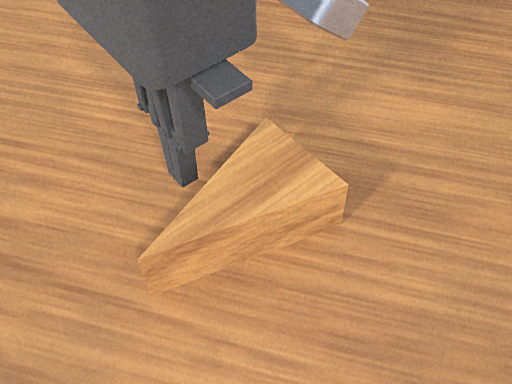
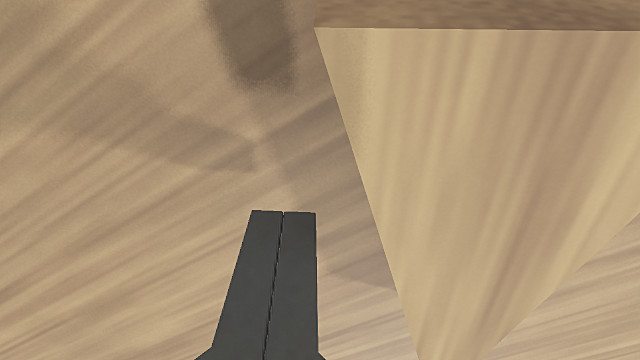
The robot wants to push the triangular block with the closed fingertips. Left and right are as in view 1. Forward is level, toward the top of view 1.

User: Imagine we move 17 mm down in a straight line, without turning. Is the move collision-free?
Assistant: Yes
